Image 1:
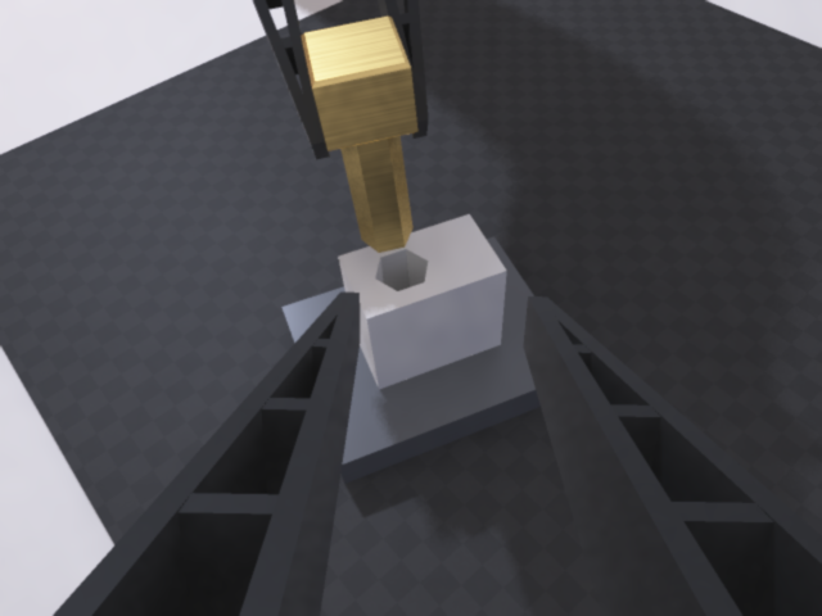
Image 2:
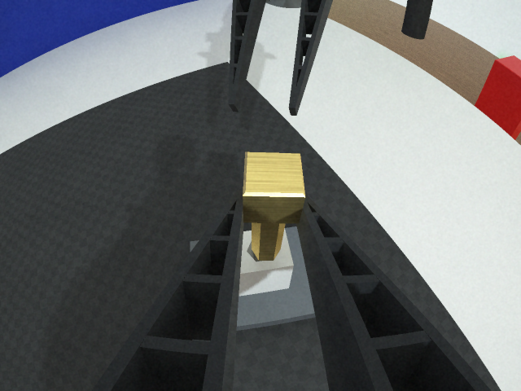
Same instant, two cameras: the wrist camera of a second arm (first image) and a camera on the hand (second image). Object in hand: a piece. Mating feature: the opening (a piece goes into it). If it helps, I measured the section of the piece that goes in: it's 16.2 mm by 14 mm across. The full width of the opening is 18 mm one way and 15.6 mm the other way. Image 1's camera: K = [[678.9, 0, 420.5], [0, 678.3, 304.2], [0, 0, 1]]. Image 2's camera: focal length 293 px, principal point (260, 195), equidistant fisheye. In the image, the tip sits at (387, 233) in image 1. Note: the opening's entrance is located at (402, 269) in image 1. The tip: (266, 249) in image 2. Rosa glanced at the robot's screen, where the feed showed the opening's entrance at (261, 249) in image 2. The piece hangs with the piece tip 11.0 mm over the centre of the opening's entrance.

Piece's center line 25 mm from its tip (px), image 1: (376, 172)
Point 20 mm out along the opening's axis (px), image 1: (397, 224)
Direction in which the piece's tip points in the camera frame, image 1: [0.09, 0.61, 0.79]
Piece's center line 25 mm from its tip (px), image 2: (268, 225)
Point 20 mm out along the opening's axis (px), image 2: (261, 232)
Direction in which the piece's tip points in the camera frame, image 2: [-0.03, 0.62, 0.79]
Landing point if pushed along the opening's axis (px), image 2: (265, 257)
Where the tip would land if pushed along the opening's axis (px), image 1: (390, 258)

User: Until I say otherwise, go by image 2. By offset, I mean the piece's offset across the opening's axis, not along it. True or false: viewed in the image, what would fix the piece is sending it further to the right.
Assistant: False

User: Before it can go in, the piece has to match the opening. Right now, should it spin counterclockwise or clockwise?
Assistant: counterclockwise

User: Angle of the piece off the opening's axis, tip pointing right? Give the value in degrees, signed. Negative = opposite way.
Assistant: -3

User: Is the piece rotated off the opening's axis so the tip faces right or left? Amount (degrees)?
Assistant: 3 degrees left

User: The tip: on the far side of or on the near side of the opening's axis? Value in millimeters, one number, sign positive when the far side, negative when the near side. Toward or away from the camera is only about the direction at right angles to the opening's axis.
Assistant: -5.9

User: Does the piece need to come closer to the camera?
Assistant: No.
